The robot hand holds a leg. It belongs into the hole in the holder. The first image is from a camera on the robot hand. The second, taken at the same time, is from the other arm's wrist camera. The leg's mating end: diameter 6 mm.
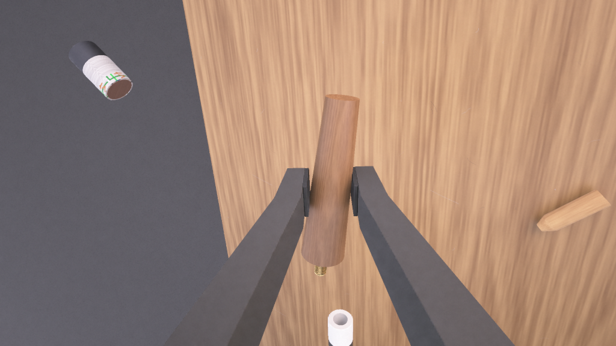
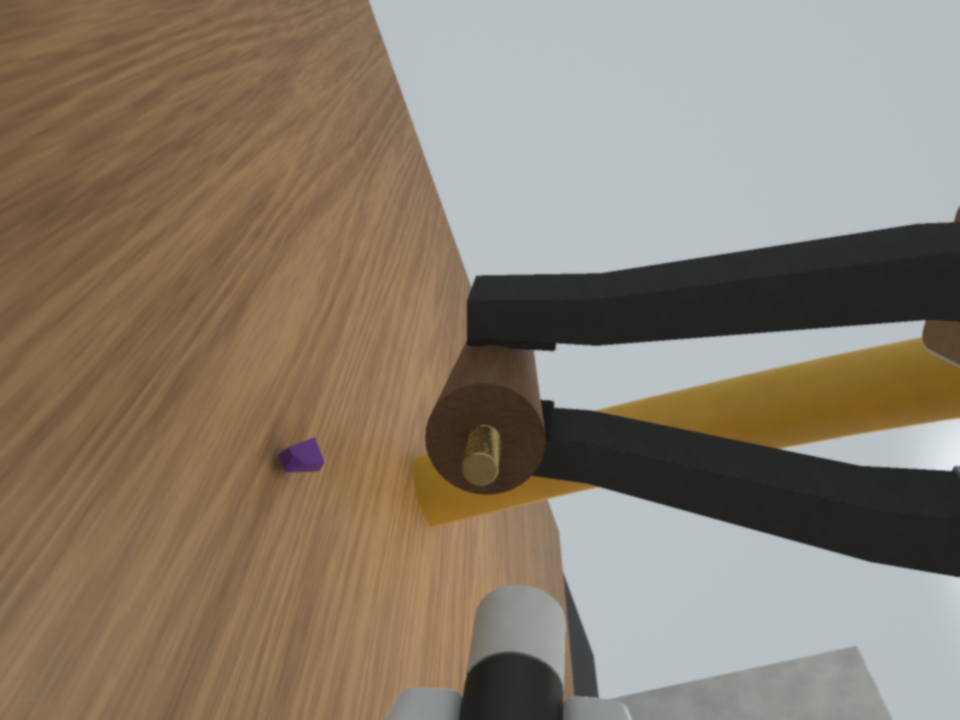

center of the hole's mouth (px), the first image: [340, 319]
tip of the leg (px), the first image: [320, 272]
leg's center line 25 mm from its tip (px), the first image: [325, 229]
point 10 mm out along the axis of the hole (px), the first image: [340, 304]
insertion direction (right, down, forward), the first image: [0.05, 0.91, 0.41]
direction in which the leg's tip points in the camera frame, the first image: [-0.09, 0.92, 0.39]
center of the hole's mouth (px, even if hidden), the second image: [520, 618]
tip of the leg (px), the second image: [480, 469]
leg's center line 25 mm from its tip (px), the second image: [489, 413]
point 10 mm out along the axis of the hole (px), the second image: [524, 573]
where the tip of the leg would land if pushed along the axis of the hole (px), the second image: [463, 560]
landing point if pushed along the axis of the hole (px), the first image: [321, 305]
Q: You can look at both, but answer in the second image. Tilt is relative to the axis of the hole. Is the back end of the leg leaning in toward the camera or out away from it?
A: away
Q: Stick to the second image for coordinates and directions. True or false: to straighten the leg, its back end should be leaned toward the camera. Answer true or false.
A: true
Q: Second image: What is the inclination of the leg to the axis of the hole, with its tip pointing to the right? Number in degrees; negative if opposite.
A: 1
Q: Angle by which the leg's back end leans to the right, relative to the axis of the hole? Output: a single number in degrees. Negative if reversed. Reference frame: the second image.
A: -1
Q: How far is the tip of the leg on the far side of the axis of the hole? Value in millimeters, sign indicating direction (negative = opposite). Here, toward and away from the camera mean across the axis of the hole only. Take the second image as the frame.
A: -9
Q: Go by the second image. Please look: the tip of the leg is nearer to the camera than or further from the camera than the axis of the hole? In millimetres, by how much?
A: nearer, 9 mm
